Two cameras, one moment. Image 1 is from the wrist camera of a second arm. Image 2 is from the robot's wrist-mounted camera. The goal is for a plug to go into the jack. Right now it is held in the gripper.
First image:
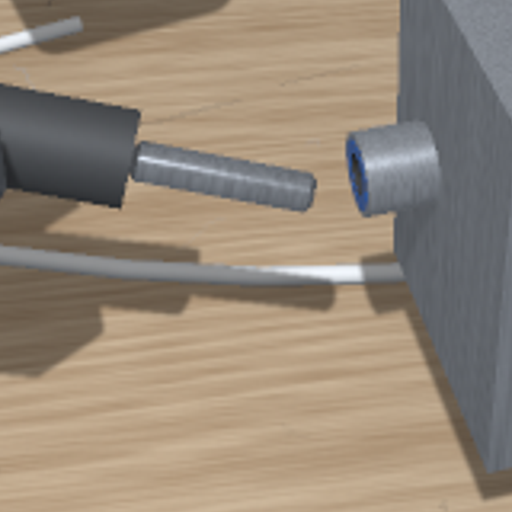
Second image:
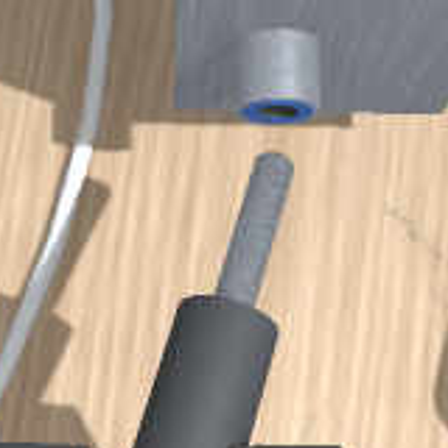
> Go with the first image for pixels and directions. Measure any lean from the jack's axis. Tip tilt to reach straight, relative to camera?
3° away from the camera.
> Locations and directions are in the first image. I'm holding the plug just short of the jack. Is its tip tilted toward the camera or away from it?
Toward the camera.
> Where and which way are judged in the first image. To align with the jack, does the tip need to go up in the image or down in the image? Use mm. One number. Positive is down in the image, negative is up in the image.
-1.0
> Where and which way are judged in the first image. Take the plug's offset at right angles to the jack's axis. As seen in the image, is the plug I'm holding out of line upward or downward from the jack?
downward
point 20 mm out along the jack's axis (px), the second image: [278, 311]
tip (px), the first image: [313, 193]
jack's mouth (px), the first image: [357, 174]
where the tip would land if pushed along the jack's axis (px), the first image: [357, 185]
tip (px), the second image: [276, 159]
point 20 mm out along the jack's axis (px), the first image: [155, 212]
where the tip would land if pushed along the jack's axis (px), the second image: [276, 116]
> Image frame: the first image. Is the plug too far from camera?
Yes
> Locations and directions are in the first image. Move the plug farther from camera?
No
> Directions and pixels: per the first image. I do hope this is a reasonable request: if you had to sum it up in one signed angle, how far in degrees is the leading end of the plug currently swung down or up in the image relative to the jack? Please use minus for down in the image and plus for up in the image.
-21°
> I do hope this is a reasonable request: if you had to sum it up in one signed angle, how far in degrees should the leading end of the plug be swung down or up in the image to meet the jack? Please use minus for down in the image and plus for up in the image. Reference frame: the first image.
+21°
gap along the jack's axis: 4.5 mm
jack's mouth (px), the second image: [277, 112]
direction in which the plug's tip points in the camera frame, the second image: [0.27, -0.83, 0.49]
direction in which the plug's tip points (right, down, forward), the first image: [0.97, 0.20, 0.12]
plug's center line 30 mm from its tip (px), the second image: [192, 441]
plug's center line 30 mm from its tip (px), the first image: [7, 136]
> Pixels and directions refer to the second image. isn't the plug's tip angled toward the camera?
no
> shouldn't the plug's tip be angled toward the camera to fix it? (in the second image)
yes
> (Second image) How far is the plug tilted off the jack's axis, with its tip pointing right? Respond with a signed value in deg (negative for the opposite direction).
+15
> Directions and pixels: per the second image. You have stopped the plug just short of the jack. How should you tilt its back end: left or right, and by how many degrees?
Right, 15°
